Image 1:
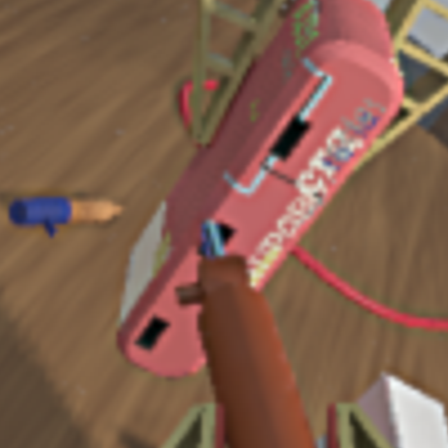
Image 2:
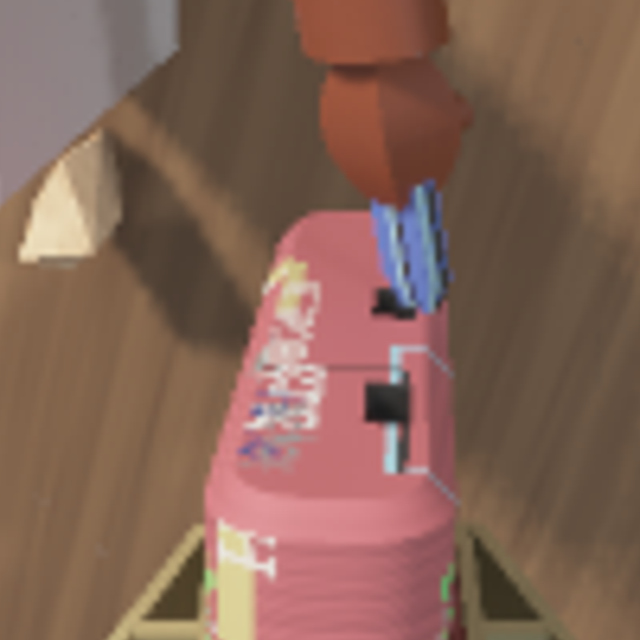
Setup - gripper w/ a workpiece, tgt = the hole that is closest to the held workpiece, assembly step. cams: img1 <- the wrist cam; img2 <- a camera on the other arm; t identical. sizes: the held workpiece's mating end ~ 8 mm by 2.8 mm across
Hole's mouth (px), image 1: (215, 242)
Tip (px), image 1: (207, 230)
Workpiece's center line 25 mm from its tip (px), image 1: (231, 309)
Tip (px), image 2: (421, 306)
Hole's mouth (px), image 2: (393, 303)
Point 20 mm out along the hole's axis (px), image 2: (398, 114)
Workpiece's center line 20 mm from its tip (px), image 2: (390, 122)
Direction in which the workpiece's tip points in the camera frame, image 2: [0.18, 0.86, 0.48]
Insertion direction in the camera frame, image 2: [-0.01, 0.91, 0.41]
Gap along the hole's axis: 0 mm
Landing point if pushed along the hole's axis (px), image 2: (420, 309)
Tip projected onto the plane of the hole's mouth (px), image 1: (207, 229)
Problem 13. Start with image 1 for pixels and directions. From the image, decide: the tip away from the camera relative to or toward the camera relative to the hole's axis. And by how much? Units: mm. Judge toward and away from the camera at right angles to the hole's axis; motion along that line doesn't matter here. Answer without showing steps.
Toward, 3 mm
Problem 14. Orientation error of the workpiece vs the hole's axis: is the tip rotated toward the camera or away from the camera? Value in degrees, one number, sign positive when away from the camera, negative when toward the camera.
0
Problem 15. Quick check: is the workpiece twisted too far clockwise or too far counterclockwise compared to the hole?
counterclockwise
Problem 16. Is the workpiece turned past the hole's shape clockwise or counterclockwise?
counterclockwise
